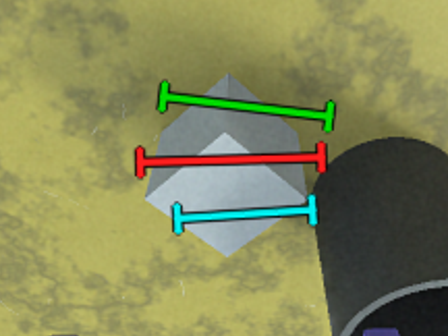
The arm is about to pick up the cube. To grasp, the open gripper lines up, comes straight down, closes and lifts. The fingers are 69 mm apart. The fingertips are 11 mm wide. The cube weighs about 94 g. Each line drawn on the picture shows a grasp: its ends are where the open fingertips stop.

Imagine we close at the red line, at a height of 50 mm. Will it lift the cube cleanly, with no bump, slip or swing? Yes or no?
No
